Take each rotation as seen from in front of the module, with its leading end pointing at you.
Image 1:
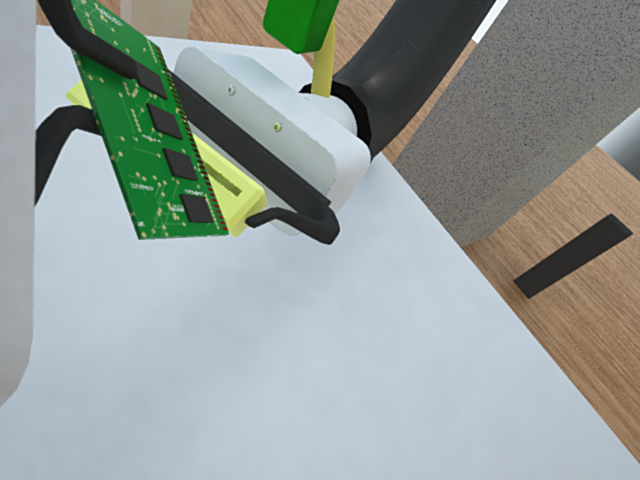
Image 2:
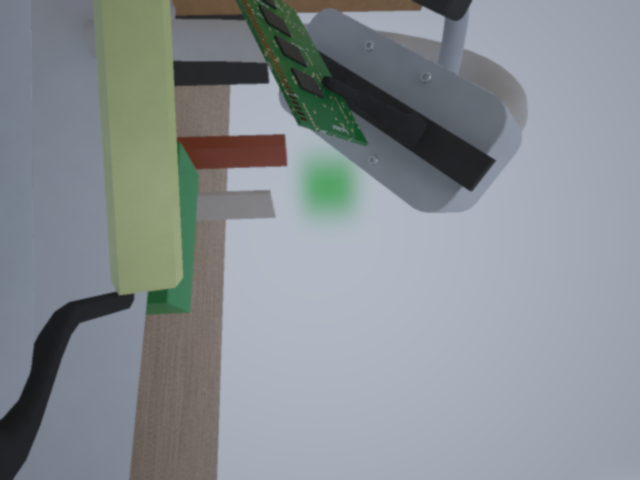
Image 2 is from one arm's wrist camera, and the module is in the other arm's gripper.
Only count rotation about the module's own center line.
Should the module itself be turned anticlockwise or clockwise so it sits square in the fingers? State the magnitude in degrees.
23 deg anticlockwise
